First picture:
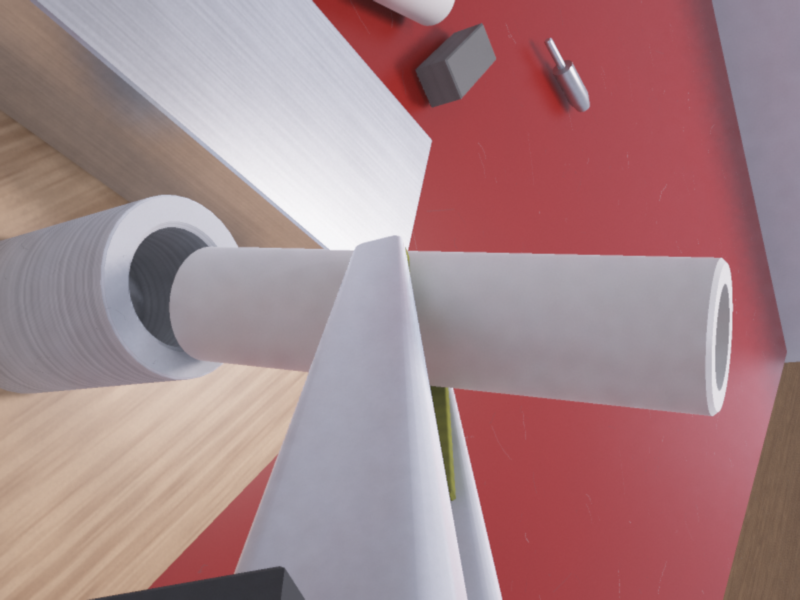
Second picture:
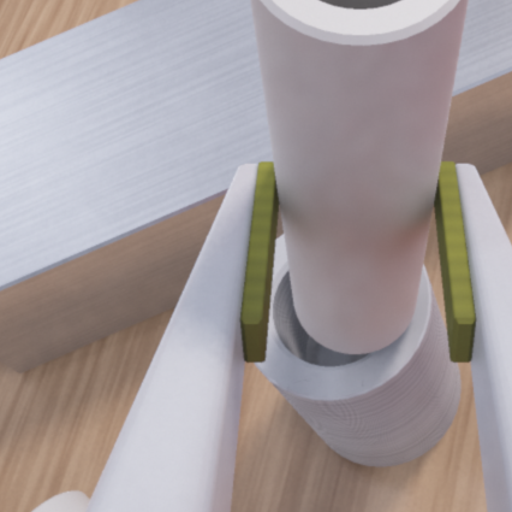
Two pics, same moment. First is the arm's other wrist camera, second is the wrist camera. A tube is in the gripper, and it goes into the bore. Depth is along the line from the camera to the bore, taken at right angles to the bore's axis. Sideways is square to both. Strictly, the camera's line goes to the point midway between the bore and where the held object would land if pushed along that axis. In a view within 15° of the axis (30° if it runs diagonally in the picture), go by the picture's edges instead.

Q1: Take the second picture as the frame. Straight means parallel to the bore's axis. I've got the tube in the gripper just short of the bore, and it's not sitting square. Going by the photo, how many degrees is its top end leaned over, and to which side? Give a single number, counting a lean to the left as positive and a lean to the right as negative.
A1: -10°
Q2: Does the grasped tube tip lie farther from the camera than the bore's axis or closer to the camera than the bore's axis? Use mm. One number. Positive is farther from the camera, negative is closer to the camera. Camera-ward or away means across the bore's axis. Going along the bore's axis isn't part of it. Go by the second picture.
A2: -2.3
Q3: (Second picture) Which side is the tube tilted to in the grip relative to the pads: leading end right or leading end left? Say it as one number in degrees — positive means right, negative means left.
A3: 0
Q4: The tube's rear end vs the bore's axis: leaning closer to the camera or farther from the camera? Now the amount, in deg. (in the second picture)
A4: closer, 6 degrees
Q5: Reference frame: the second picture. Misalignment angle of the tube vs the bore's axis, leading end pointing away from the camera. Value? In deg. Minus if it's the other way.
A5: 6
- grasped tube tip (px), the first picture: [210, 304]
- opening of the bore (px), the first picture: [183, 286]
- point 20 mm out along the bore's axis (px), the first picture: [266, 270]
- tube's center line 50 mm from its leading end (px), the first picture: [477, 321]
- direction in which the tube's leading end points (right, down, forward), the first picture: [-0.88, -0.05, 0.47]
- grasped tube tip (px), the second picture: [355, 294]
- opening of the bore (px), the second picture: [333, 302]
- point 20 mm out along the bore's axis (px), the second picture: [304, 253]
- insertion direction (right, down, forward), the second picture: [0.20, 0.48, 0.85]
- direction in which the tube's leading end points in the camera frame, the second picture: [0.00, 0.47, 0.88]
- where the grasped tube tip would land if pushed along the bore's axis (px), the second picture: [359, 302]
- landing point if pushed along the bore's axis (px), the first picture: [196, 306]
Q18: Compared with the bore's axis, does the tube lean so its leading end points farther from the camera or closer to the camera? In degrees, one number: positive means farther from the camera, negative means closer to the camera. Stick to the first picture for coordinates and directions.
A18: -5
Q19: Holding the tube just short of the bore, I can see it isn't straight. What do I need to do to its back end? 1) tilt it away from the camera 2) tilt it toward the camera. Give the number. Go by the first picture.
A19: 2
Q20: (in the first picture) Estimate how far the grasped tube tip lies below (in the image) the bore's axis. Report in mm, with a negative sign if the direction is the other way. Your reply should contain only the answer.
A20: 3.8
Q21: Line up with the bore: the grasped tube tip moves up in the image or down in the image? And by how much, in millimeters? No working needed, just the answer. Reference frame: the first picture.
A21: up, 3.8 mm
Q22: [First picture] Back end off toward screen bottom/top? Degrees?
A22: Toward screen bottom, 10°
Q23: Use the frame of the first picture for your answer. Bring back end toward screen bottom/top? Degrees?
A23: Toward screen top, 10°
